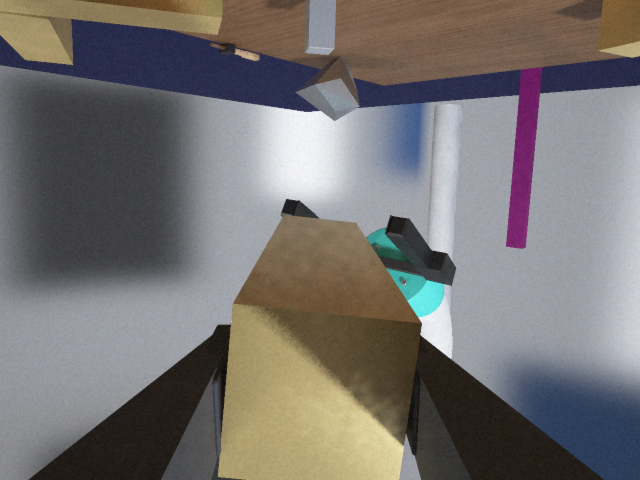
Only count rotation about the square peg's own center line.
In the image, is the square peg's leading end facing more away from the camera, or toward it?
away

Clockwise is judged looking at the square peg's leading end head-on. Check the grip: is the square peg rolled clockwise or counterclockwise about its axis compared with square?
counterclockwise
